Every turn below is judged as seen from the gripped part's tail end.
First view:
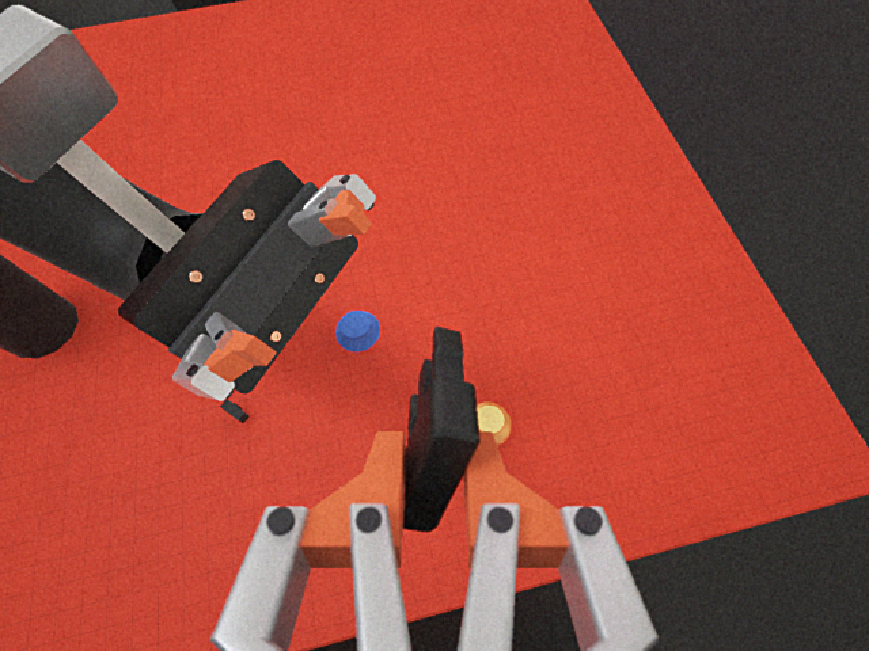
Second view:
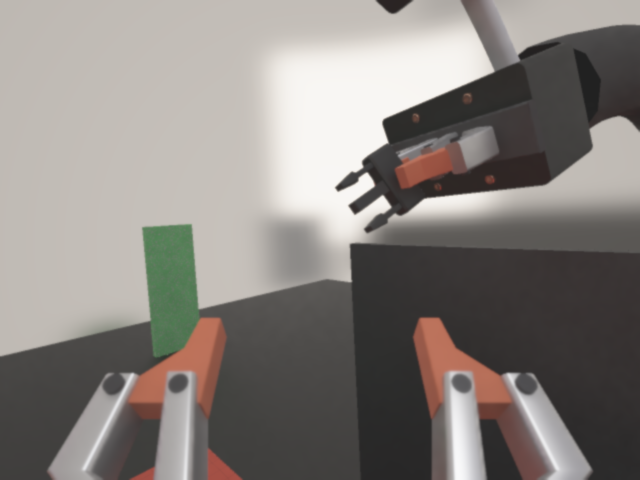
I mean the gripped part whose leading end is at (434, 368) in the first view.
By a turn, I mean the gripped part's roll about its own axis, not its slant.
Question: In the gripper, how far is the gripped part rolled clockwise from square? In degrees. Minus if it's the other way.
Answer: 16

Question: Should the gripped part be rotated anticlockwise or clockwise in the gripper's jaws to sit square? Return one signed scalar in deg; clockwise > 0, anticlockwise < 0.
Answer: -16

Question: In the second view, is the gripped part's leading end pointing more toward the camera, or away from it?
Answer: Toward

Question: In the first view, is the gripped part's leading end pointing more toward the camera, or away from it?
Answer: Away
